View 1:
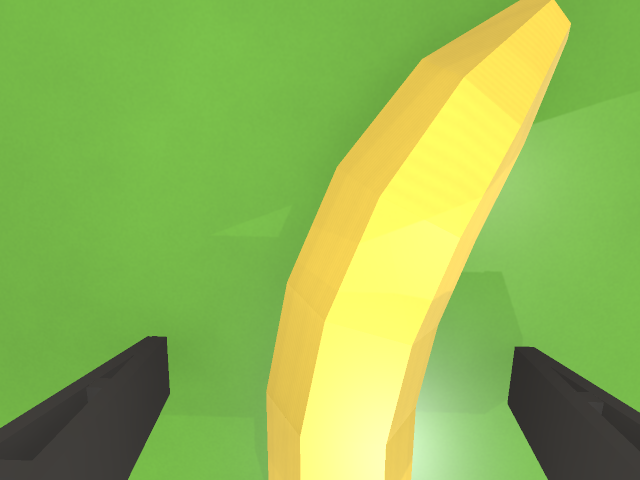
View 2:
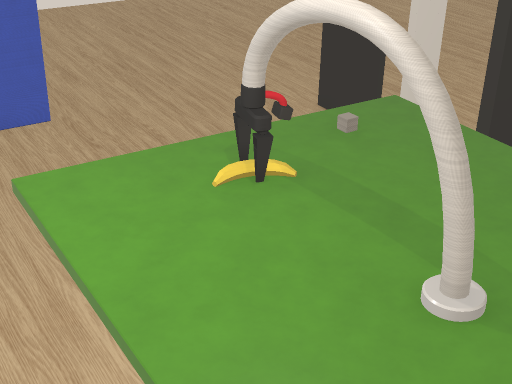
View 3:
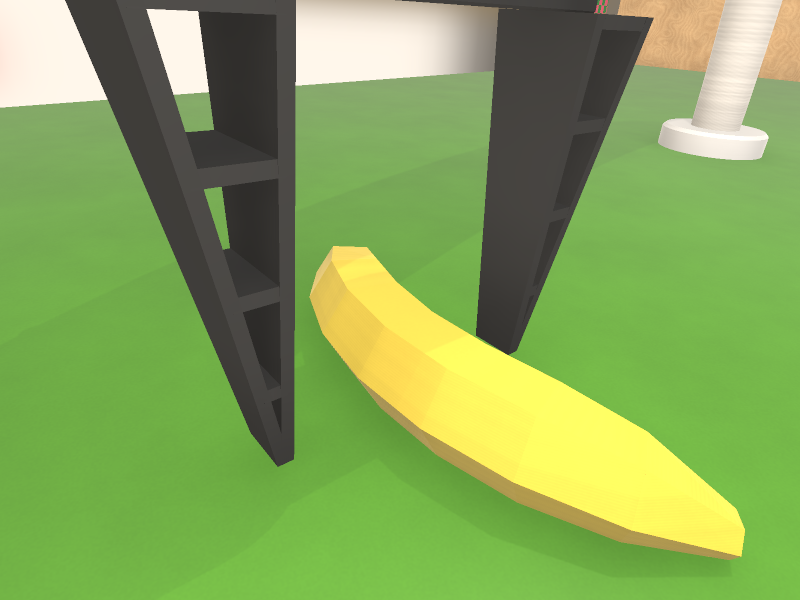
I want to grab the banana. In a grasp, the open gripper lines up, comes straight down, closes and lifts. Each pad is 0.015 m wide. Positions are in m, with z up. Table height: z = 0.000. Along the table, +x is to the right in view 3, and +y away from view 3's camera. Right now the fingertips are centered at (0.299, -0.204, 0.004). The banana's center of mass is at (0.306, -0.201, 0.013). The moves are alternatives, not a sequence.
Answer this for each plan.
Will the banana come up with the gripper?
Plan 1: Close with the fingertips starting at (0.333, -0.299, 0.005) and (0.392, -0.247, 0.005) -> No.
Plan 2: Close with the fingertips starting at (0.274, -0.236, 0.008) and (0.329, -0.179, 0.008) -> Yes.
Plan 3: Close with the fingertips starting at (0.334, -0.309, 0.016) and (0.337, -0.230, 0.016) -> No.
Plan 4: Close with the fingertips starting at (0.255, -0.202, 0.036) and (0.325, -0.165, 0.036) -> No.
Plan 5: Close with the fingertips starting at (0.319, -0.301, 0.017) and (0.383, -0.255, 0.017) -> No.
